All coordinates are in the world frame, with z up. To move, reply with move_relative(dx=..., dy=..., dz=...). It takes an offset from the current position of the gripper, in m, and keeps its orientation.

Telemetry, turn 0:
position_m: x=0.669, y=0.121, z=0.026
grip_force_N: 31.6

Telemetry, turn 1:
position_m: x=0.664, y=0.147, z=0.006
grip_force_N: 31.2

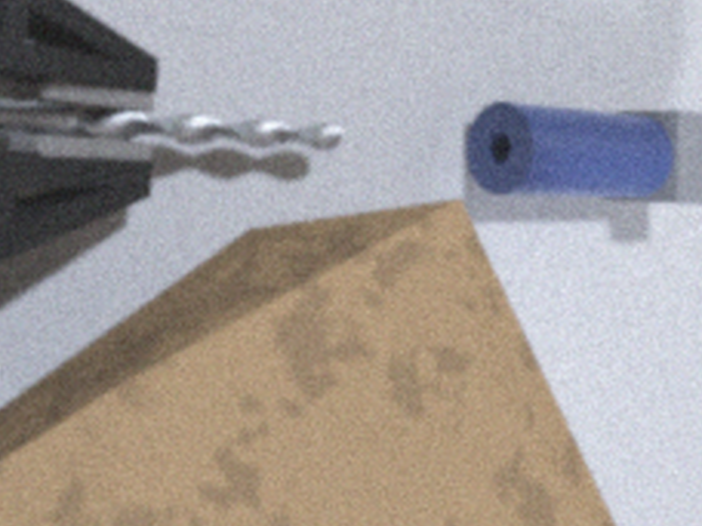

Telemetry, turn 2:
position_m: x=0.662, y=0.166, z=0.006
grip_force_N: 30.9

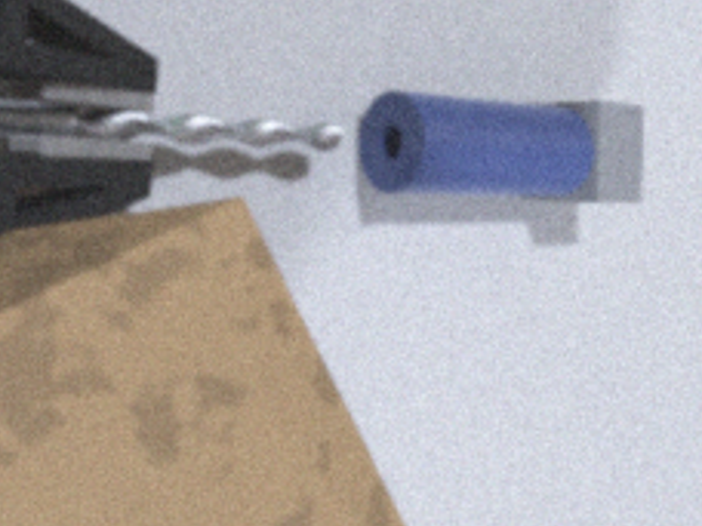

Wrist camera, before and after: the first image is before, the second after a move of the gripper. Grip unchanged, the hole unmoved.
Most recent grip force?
30.9 N
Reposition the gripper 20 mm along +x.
move_relative(dx=0.020, dy=0.000, dz=0.000)
